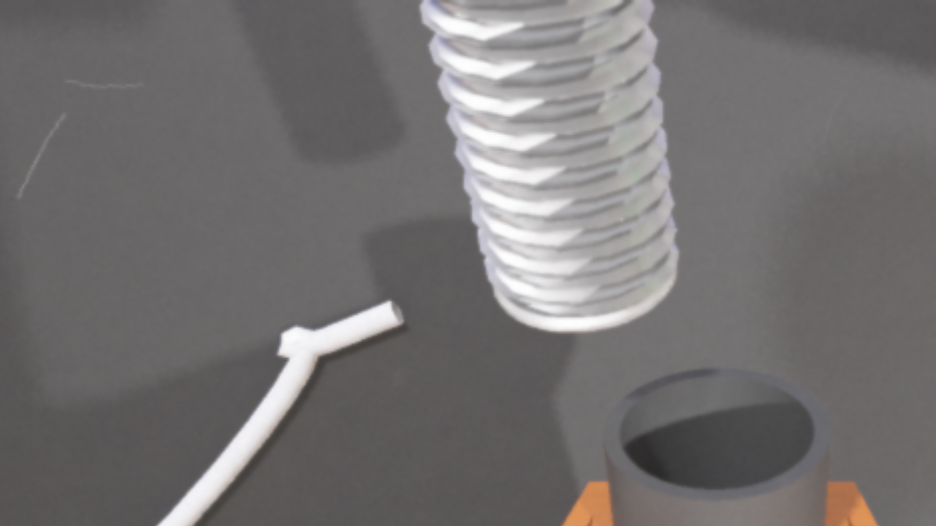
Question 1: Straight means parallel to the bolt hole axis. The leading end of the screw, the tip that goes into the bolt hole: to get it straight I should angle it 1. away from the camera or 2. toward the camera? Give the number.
2
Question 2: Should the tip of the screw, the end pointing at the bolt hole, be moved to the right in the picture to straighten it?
No
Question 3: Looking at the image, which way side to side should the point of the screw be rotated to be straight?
Left
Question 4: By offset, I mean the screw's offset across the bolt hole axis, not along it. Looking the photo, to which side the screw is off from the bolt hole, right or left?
Left
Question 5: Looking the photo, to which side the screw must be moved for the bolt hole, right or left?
Right
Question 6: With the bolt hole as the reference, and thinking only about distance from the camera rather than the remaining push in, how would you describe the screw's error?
Further from the camera than the target
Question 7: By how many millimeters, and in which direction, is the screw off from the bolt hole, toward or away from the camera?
8.2 mm away from the camera
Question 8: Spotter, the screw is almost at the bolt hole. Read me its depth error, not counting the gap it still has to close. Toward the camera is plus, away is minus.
-8.2 mm
